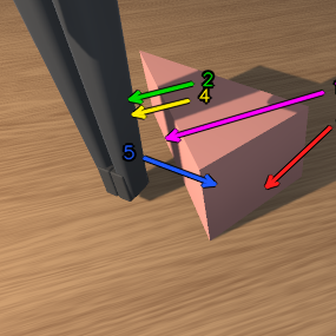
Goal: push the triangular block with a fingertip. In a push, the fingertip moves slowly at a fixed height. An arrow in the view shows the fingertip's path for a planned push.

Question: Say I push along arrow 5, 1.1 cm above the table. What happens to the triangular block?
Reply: It slides, and turns counterclockwise by about 20° (seen from above).
